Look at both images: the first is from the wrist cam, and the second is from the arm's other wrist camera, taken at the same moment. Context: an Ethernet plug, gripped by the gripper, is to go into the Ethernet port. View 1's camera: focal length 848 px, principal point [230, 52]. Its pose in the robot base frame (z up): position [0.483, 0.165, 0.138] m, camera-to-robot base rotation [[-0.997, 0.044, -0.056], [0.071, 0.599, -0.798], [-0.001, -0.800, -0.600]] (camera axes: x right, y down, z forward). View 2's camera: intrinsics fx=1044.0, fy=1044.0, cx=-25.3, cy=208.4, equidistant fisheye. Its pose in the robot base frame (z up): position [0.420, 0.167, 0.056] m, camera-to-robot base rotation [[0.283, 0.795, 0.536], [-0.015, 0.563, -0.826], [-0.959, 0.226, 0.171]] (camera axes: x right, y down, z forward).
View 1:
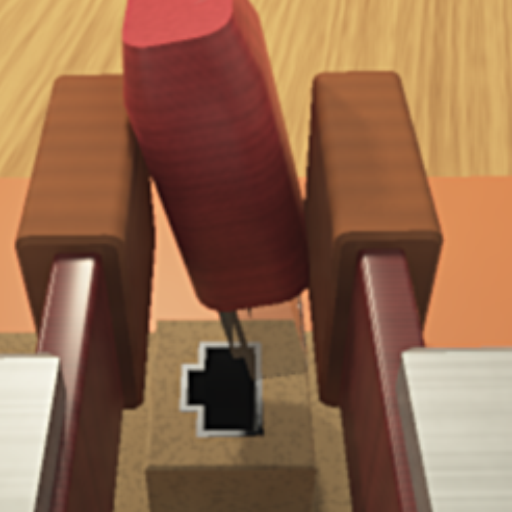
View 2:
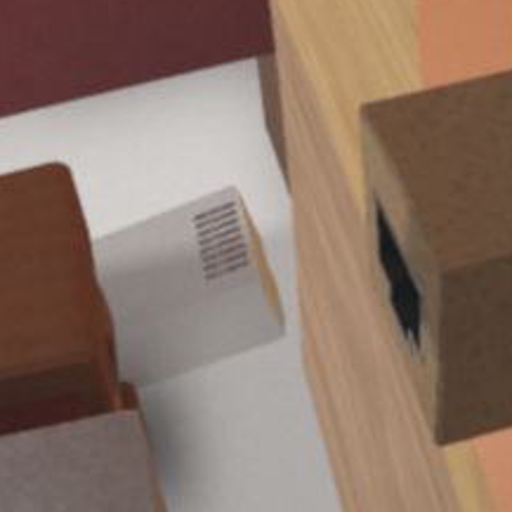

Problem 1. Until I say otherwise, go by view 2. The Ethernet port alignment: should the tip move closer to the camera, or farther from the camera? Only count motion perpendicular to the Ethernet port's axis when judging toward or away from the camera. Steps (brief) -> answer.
View 2: tip at [261, 257], Ethernet port at [399, 276]
View 1: tip at [278, 335], Ethernet port at [230, 387]
Let g be the gap along the axis, d the offset away from view 2's camera, and s the offset downward in view 2
s ≈ -4.0 mm
In view 2 it looks 10.3 mm out along the axis: 0.98 g + 0.21 d = 10.3
In view 1 it looks 5.8 mm across the axis (right is positive): -0.7 d - 0.71 s = 5.8
Solving: g = 11.4 mm, d = -4.2 mm
Answer: Farther

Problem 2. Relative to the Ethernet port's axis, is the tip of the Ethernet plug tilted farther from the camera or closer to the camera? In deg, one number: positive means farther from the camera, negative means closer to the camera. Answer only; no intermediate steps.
-10

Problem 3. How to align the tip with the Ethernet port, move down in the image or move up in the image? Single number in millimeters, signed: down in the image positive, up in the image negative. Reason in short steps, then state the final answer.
Tip at [261, 257], Ethernet port at [399, 276]
Gap along the axis ≈ 11.4 mm
Pushed straight in, it lands at [398, 224]
Its miss has a component of 50.0 px up in the image
Scale that way ≈ 12.36 px/mm
Offset = 50.0 / 12.36 = 4.0 mm
Answer: 4.0

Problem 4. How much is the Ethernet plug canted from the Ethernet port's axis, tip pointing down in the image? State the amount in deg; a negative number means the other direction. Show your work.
Tip at [261, 257]
10 mm back along its center line: [145, 301]
If it were straight, that would be at [137, 286]
The difference has a component of 15.9 px down in the image
At about 12.55 px/mm, that's 15.9 / 12.55 = 1.3 mm
Its back end leans asin(1.3 / 10) = 7° that way, so its tip points up in the image
Answer: -7
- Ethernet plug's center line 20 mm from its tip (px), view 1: [243, 220]
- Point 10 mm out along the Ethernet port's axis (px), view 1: [230, 341]
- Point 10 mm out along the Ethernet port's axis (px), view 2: [284, 304]
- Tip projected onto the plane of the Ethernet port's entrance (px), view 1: [275, 388]

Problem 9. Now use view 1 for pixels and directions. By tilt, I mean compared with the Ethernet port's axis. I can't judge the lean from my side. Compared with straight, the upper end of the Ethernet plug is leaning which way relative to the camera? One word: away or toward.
away

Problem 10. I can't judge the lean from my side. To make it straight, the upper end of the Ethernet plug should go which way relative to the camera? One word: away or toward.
toward
